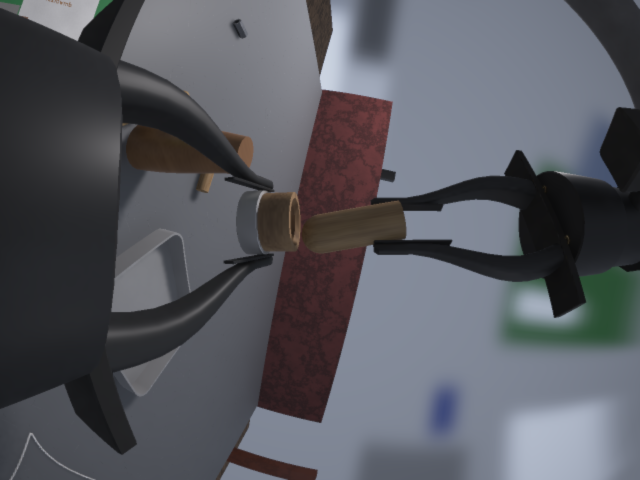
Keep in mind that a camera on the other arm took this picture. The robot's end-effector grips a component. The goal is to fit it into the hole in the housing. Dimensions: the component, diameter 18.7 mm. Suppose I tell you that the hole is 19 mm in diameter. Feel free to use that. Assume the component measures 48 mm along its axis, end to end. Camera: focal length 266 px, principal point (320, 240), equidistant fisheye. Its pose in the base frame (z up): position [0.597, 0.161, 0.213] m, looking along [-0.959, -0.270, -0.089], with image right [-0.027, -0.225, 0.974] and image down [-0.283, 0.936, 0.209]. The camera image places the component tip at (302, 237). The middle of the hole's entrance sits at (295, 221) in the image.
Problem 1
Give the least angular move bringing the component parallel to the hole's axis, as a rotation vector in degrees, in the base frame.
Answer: [-9, -4, 0]

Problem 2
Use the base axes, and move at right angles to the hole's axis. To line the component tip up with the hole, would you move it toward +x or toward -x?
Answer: +x

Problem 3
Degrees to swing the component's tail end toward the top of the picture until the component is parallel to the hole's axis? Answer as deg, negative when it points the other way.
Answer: -9

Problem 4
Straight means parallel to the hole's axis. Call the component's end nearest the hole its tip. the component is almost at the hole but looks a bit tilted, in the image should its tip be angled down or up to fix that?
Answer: its tip should be angled up.

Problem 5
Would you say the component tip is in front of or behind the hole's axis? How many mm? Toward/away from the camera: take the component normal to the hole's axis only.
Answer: Can't tell exactly from this view: probably between 4 mm in front and 7 mm behind. A closer look or another angle would help.

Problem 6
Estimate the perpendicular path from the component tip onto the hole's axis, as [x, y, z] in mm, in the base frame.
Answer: [3.6, -6.4, -1.6]

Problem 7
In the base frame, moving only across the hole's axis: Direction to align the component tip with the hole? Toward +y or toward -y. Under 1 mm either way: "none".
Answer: -y

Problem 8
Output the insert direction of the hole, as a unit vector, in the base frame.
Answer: [-0.07, 0.20, -0.98]
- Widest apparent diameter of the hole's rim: 39 px
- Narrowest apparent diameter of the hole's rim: 8 px
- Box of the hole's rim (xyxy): [291, 202, 298, 241]
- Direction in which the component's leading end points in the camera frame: [-0.98, 0.17, 0.11]
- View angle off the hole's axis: 79 deg
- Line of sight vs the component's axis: 80 deg
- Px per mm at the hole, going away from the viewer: 0.4
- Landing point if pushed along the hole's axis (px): (296, 237)
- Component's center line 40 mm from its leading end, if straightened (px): (385, 236)
